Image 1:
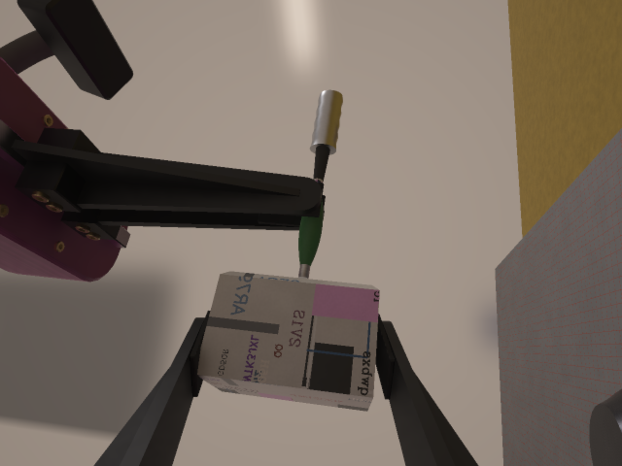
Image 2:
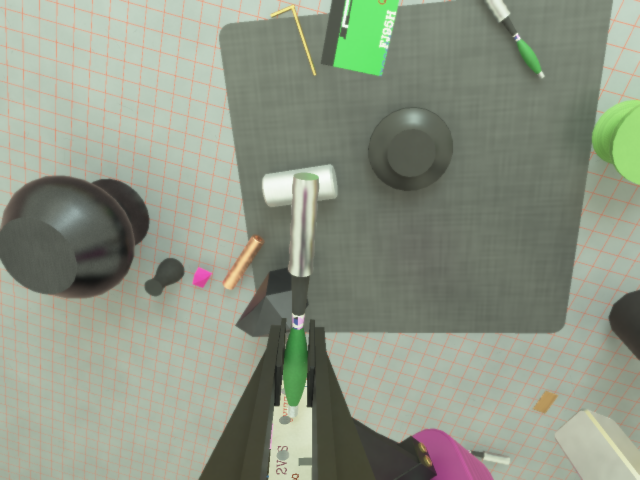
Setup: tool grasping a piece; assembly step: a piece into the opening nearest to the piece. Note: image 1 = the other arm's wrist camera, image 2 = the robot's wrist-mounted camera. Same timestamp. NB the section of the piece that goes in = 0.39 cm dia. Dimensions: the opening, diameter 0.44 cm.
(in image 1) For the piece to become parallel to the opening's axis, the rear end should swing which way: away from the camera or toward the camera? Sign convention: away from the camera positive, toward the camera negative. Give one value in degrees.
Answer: 4
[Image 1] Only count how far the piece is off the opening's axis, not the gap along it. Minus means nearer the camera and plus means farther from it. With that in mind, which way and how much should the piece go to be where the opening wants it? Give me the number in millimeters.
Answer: +2.8 mm
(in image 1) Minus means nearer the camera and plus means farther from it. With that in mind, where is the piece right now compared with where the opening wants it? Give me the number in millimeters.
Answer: -2.8 mm
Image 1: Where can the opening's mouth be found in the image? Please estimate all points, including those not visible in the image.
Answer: [308, 295]
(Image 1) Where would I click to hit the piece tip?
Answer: [303, 278]
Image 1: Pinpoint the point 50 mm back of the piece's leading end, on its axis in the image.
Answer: [320, 164]
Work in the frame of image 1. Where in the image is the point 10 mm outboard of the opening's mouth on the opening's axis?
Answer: [311, 270]
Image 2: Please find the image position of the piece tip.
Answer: [292, 413]
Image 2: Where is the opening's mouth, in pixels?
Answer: [284, 420]
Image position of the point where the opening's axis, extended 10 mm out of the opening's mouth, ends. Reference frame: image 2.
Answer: [284, 398]
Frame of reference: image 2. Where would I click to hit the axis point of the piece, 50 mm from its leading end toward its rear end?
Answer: [299, 290]
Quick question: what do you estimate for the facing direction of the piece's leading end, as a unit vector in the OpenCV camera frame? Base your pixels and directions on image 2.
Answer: [-0.07, 0.93, 0.35]
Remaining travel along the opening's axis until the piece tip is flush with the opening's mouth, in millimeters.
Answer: 5.1 mm
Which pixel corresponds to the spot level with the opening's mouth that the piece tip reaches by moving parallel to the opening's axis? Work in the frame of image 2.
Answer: [293, 424]
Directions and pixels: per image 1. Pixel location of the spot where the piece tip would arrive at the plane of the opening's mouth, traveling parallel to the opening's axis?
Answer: [301, 291]
